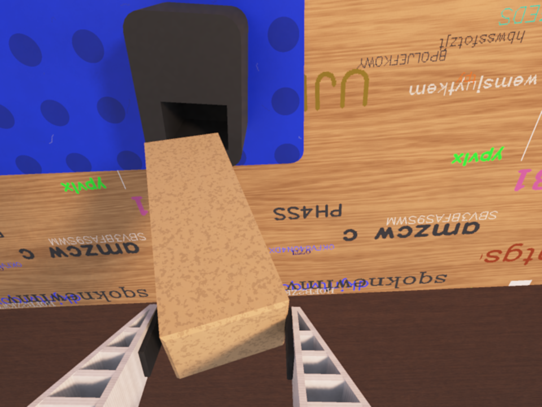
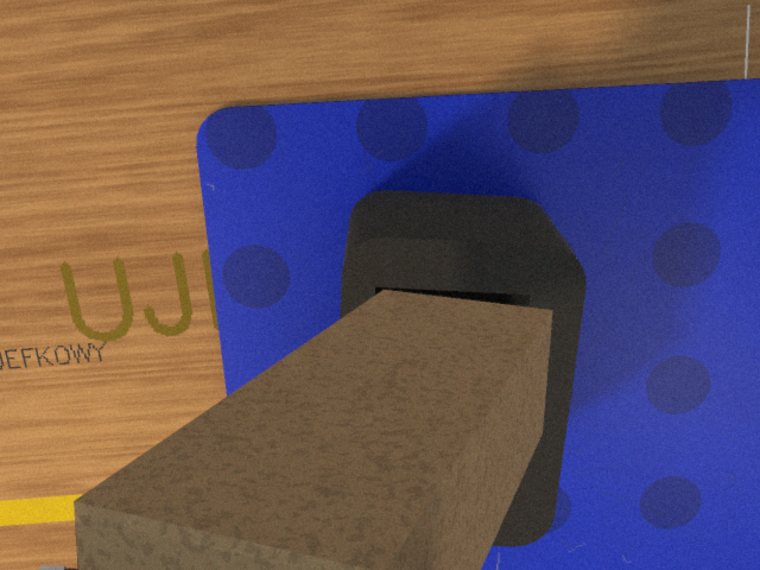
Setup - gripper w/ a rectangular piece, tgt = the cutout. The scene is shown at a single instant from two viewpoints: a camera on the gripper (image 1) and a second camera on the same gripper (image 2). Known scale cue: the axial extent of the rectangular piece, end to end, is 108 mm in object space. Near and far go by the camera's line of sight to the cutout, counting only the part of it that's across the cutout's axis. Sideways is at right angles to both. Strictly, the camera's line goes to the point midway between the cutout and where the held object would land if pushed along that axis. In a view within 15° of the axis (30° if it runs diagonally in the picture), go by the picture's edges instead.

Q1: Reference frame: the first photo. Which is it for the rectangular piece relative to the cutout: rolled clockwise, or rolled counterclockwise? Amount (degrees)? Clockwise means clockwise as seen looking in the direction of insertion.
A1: Counterclockwise, 2°

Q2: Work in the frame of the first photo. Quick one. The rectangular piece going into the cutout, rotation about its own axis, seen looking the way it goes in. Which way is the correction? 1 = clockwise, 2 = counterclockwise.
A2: 1

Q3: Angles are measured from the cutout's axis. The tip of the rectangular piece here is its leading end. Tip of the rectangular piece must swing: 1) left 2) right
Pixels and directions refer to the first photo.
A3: 2

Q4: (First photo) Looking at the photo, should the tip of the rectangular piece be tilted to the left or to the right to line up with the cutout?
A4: To the right.

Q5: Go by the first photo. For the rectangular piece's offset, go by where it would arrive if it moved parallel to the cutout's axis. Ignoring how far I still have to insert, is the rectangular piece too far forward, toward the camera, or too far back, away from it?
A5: It's too far back.

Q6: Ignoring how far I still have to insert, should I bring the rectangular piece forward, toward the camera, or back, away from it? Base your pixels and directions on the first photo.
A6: I should bring it forward.

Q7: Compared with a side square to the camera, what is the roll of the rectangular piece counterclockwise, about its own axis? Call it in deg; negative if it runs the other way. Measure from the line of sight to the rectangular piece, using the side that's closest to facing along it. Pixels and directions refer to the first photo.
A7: -3
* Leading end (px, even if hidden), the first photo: (185, 159)
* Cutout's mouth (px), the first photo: (196, 126)
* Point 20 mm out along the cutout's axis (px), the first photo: (188, 141)
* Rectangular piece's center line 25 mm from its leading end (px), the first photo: (192, 186)
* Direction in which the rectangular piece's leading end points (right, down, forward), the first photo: [-0.32, -0.63, 0.71]
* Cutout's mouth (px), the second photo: (448, 344)
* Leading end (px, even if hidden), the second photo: (463, 359)
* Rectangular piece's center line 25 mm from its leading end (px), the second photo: (430, 397)
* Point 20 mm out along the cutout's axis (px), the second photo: (454, 378)
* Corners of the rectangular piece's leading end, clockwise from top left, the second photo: (389, 293), (548, 313), (538, 426), (385, 400)
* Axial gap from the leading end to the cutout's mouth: 26.2 mm
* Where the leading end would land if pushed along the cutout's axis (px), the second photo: (454, 315)
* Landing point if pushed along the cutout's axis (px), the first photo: (195, 138)

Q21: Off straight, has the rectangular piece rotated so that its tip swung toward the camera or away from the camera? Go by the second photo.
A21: Away from the camera

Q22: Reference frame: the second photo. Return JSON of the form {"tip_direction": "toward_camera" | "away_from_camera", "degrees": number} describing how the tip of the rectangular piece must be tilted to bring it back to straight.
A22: {"tip_direction": "toward_camera", "degrees": 10}

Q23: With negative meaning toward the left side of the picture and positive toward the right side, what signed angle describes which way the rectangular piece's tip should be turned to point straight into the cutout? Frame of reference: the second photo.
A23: -18°

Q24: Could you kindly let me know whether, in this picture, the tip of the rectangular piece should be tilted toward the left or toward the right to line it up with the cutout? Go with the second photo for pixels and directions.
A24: The tip should be tilted toward the left.
